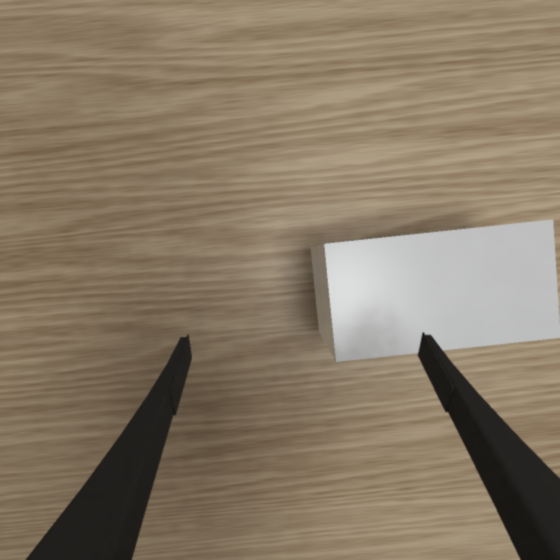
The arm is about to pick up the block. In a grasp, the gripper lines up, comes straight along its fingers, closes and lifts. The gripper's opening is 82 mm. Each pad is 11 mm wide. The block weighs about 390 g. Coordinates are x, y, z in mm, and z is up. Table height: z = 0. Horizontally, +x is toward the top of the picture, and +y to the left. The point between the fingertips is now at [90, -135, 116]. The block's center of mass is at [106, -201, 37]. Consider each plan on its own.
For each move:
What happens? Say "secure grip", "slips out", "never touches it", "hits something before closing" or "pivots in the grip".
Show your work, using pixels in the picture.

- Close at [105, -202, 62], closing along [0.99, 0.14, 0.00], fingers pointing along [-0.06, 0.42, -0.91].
Open fingertips: [424, 207] and [444, 372]
Their height above the table: 62 mm
Way in: clear.
The fingers overlap it by 15 mm from their tips.
Width at the pads: 54 mm
Once gripped, the pads press on it head-on.
Weight: about 390 g
Center of mass: [415, 285]
The pads can hold that.
Answer: secure grip

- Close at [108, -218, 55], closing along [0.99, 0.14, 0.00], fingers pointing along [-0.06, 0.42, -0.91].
Open fingertips: [450, 203] and [468, 362]
Their height above the table: 55 mm
Way in: clear.
The fingers overlap it by 24 mm from their tips.
Width at the pads: 54 mm
Once gripped, the pads press on it head-on.
Weight: about 390 g
Center of mass: [415, 285]
The pads can hold that.
Answer: secure grip

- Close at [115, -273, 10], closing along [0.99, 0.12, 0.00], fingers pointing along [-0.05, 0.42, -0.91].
Open fingertips: [510, 200] and [521, 331]
Their height above the table: 10 mm
Way in: clear.
Between the pads: nothing. They close 17 mm to the side of it.
Answer: never touches it

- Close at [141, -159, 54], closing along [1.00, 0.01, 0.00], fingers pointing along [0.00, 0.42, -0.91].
Open fingertips: [344, 134] and [343, 298]
Their height above the table: 54 mm
Way in: a finger hits the block at [382, 303].
Answer: hits something before closing

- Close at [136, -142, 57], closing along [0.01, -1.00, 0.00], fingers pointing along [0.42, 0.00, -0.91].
Open fingertips: [229, 228] and [393, 226]
Their height above the table: 57 mm
Way in: a finger hits the block at [404, 253].
Answer: hits something before closing

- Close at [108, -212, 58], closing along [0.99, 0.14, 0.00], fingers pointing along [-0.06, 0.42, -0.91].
Open fingertips: [441, 202] and [460, 364]
Their height above the table: 58 mm
Way in: clear.
The fingers overlap it by 20 mm from their tips.
Width at the pads: 54 mm
Once gripped, the pads press on it head-on.
Weight: about 390 g
Center of mass: [415, 285]
The pads can hold that.
Answer: secure grip

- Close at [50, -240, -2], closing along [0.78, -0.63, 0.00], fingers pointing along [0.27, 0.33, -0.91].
Open fingertips: [410, 411] and [491, 316]
Their height above the table: -2 mm
Way in: a finger hits the table at [419, 418].
Answer: hits something before closing

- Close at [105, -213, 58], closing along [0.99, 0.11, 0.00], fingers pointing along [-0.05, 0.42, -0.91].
Open fingertips: [445, 208] and [459, 369]
Their height above the table: 58 mm
Way in: clear.
The fingers overlap it by 21 mm from their tips.
Width at the pads: 54 mm
Once gripped, the pads press on it head-on.
Weight: about 390 g
Center of mass: [415, 285]
The pads can hold that.
Answer: secure grip
